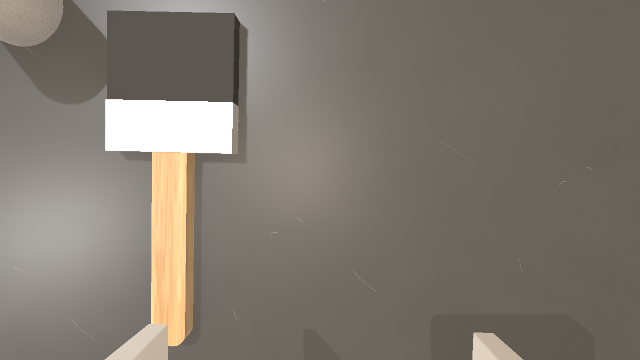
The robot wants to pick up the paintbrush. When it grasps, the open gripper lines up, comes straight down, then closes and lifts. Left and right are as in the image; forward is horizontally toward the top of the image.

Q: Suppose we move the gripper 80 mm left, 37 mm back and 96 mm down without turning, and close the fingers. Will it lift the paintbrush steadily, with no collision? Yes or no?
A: Yes

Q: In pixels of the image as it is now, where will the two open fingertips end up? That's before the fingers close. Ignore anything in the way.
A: (97, 327) and (254, 331)
